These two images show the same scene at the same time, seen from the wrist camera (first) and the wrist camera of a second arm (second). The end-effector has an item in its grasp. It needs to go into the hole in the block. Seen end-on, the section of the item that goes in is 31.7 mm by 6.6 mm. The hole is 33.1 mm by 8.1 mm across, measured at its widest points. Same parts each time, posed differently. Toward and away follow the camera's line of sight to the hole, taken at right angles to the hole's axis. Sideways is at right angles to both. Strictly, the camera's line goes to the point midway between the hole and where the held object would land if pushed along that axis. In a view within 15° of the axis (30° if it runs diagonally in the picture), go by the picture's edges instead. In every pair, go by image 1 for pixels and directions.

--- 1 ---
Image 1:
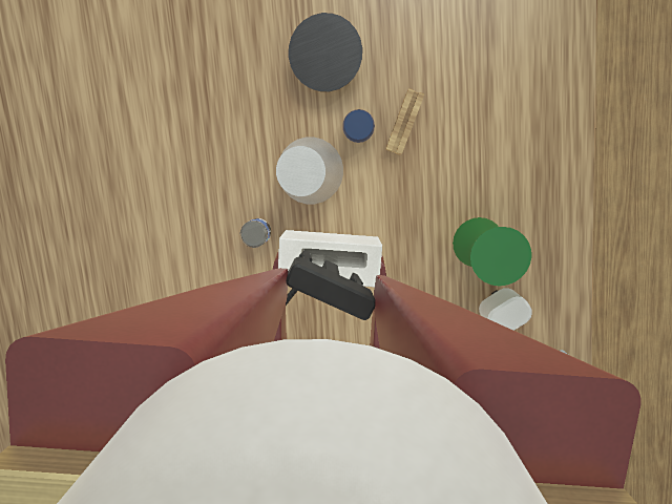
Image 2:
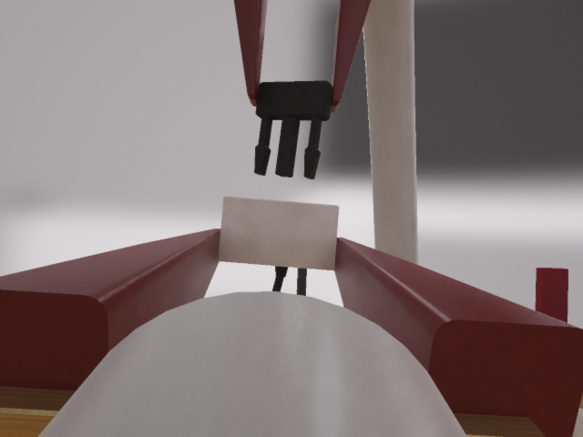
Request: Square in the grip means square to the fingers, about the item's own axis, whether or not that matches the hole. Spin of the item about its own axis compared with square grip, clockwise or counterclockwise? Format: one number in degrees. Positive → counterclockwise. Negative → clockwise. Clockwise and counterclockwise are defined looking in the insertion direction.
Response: -22
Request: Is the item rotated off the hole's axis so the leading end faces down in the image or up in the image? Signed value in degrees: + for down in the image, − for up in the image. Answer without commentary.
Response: 0
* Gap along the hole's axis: 12.3 mm

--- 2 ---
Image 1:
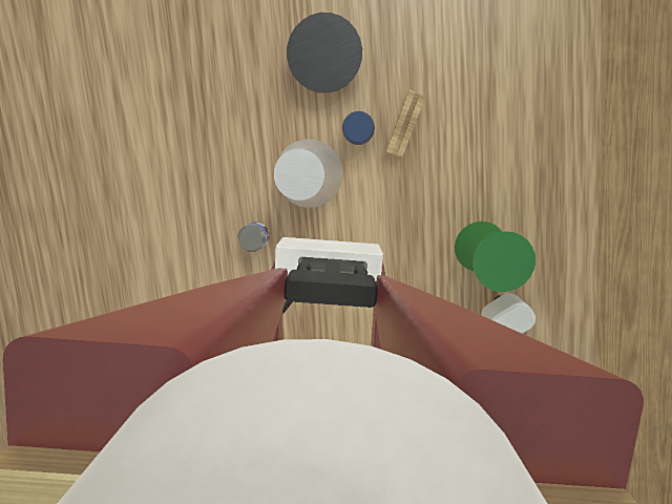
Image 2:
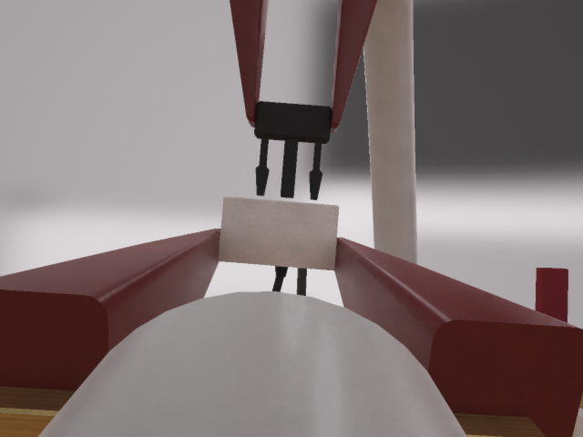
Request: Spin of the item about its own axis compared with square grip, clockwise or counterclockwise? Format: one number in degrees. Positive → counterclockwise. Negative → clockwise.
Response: 0
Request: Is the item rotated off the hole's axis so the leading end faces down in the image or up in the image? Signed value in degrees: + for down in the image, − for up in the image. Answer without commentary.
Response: 0
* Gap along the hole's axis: 2.7 mm

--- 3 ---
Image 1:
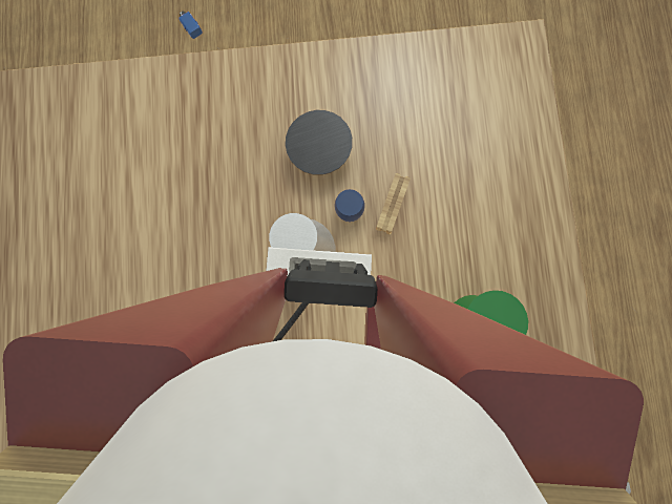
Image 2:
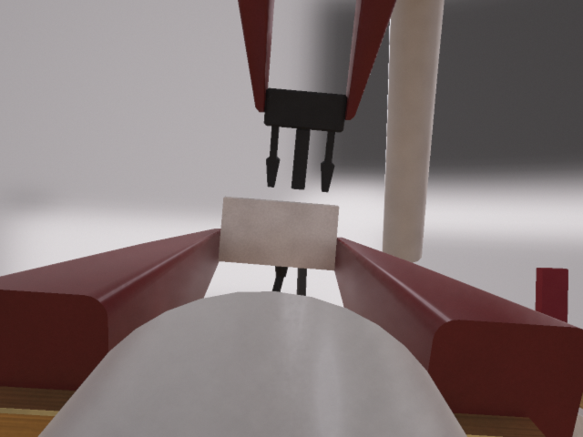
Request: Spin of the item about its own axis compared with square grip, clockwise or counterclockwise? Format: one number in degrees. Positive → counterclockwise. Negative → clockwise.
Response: 0
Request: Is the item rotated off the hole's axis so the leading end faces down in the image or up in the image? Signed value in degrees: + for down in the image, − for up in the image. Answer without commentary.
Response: -18
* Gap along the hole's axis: 7.4 mm

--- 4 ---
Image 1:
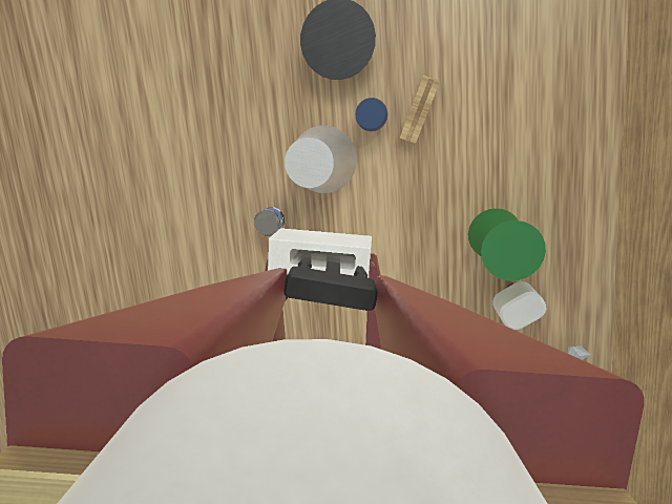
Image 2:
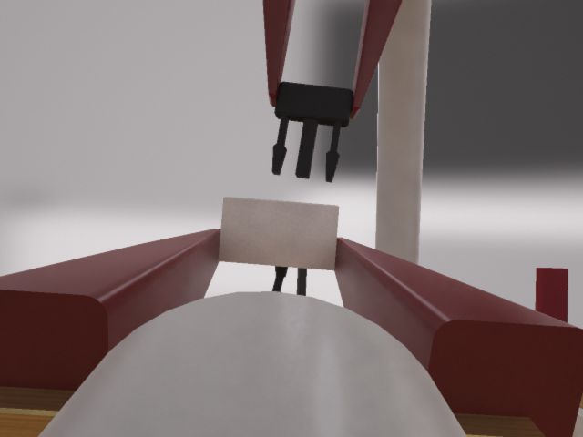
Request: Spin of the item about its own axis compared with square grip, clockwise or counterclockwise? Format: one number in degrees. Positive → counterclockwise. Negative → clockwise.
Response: -5
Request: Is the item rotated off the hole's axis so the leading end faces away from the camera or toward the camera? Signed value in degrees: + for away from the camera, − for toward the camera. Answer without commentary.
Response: 4
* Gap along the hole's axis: 12.8 mm

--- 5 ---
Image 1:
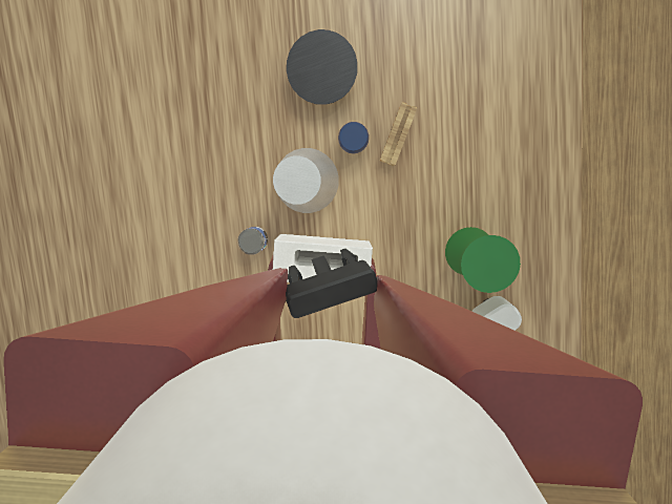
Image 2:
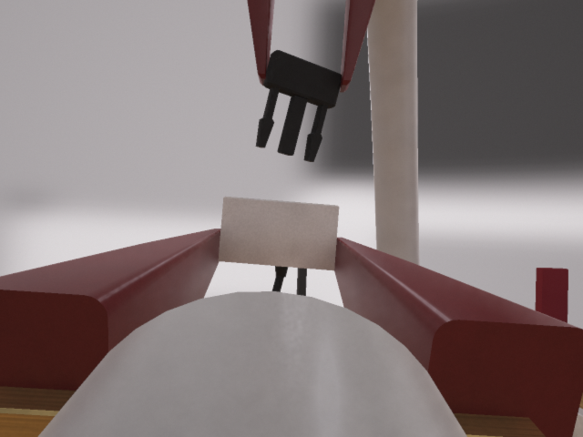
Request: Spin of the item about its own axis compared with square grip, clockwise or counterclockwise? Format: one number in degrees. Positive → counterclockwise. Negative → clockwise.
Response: 21
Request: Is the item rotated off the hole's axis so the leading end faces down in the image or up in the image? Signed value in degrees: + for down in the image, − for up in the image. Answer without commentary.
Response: -6
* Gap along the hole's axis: 23.5 mm

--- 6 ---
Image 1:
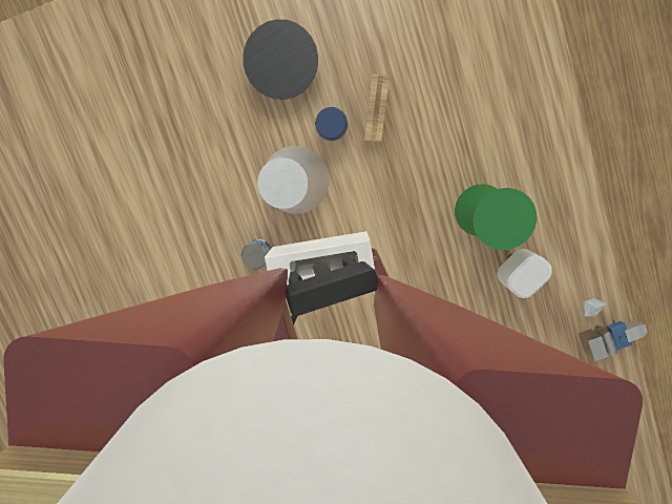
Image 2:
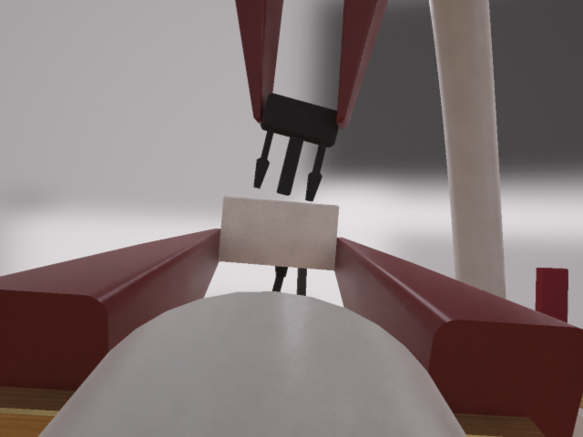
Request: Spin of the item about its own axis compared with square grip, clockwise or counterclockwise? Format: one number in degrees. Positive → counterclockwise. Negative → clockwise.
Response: 20
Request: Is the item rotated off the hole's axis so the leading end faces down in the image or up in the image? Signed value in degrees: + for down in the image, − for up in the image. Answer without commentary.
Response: 1
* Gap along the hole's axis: 3.9 mm
